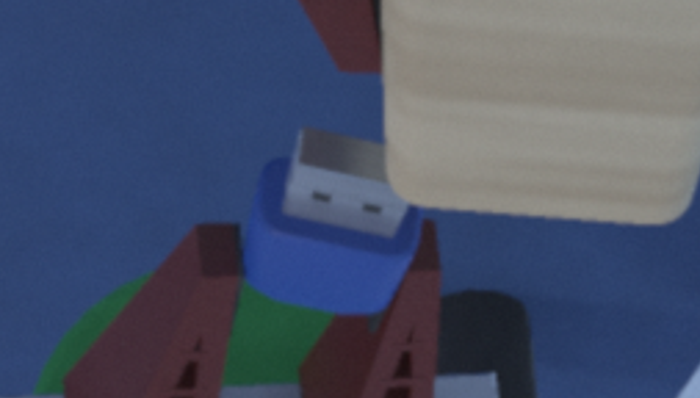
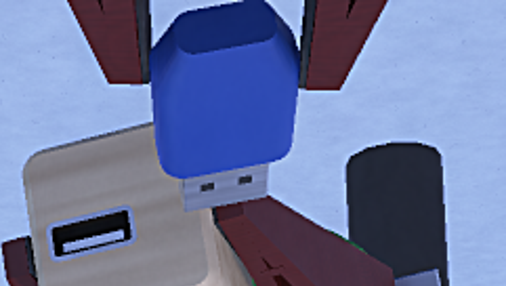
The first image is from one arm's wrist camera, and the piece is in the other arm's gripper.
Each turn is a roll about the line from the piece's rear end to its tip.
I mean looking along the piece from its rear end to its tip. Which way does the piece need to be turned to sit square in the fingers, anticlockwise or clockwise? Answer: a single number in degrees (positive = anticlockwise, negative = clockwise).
-14
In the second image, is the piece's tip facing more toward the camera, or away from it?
Away
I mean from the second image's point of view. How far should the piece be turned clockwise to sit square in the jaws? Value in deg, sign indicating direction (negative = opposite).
14
